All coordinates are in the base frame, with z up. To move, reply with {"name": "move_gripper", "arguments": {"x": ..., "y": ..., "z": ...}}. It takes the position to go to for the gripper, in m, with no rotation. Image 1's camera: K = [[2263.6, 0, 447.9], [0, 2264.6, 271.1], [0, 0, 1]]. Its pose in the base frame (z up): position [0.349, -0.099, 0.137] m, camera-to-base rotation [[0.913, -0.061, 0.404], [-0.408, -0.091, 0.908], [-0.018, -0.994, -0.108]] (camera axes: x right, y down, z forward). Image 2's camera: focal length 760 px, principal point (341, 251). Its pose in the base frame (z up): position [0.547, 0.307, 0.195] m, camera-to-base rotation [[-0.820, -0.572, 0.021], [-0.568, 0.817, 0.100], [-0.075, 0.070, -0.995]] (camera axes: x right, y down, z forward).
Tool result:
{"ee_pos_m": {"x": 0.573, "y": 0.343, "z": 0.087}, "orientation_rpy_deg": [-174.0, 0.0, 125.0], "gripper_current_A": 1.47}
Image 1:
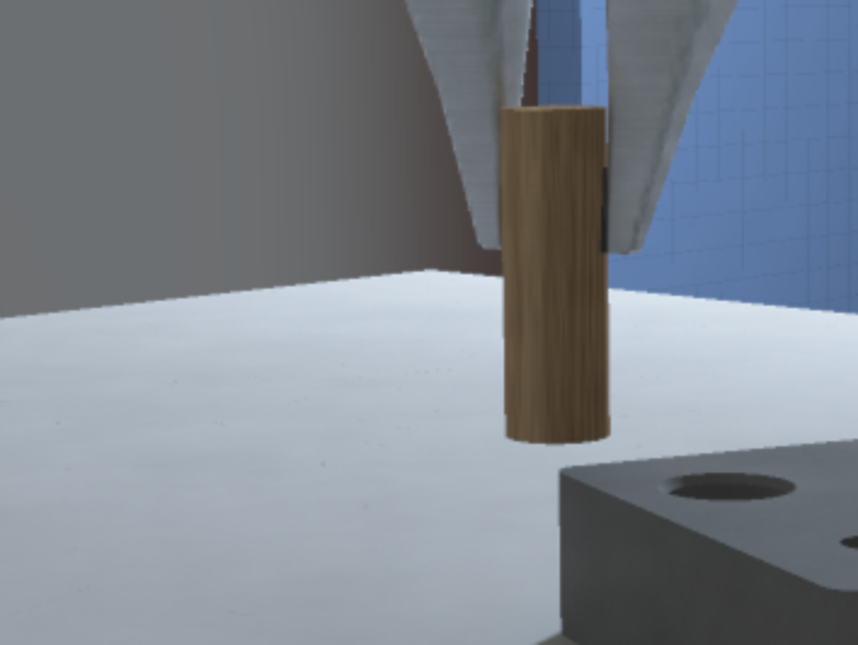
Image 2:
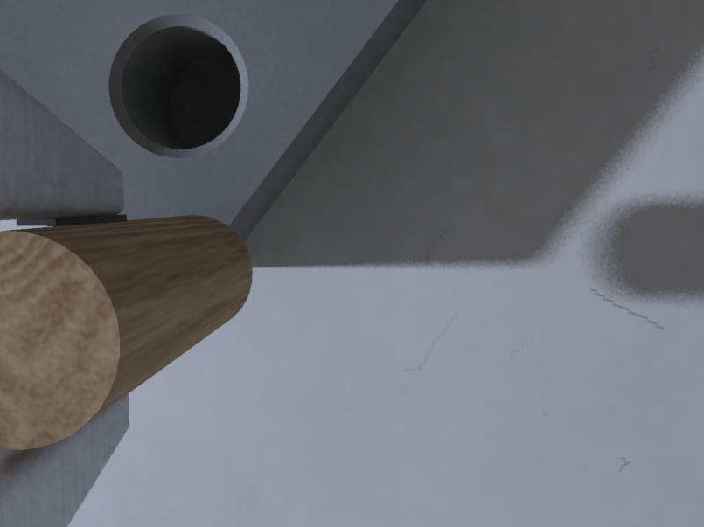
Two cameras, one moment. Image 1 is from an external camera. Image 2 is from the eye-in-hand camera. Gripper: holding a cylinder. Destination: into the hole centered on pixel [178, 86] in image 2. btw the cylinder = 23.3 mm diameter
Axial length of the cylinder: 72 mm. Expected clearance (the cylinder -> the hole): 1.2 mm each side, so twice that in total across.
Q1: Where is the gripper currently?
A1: {"x": 0.573, "y": 0.343, "z": 0.087}

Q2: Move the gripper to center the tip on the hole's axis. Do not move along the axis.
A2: {"name": "move_gripper", "arguments": {"x": 0.599, "y": 0.315, "z": 0.087}}
